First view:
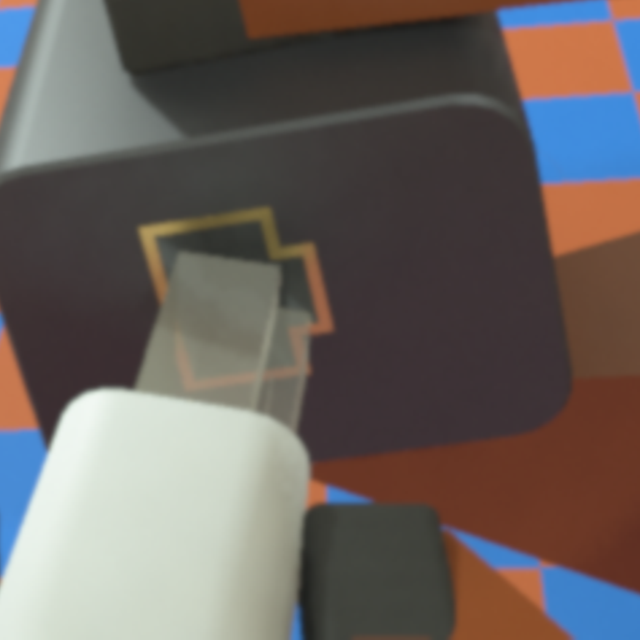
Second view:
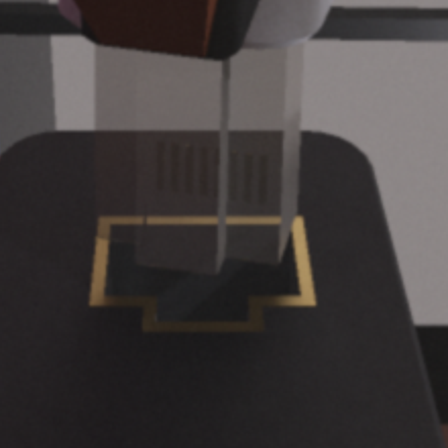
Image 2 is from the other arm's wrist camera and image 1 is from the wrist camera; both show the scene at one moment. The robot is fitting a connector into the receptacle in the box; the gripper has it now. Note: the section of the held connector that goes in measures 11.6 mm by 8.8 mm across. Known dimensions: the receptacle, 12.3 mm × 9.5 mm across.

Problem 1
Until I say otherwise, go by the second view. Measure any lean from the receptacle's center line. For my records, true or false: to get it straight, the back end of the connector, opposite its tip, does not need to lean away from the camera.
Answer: True
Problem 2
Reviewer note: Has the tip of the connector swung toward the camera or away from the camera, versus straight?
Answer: The tip has swung 8° toward the camera.
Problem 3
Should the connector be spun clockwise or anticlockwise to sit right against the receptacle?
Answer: anticlockwise
